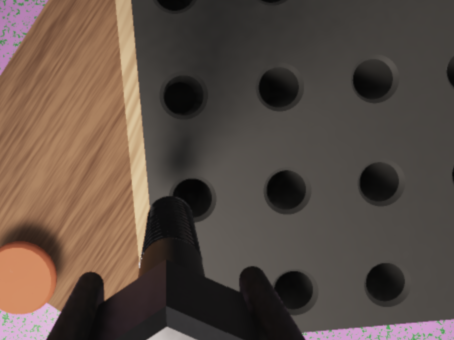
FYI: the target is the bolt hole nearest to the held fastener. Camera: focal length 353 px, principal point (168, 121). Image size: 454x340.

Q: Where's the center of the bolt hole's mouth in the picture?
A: (192, 199)
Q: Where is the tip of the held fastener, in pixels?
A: (170, 217)
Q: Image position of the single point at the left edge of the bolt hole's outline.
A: (172, 202)
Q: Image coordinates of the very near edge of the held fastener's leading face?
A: (166, 196)
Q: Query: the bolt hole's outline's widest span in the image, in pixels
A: 40 px
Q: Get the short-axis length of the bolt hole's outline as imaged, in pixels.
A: 40 px
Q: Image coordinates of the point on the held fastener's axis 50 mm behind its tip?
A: (171, 277)
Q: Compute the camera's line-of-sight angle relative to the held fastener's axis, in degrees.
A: 20°
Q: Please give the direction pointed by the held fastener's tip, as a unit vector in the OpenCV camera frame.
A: [-0.01, -0.08, 1.00]
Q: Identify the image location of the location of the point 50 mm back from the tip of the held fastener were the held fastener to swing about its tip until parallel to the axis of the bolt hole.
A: (172, 271)
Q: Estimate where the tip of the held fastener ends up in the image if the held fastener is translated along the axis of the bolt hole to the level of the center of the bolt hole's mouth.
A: (169, 199)
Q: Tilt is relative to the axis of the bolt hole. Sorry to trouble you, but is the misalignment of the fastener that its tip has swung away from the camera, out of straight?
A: No
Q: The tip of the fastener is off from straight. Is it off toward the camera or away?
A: toward
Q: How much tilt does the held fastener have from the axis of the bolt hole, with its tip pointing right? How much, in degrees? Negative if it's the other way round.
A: 0
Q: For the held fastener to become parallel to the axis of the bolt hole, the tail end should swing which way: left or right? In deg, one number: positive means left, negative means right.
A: 0
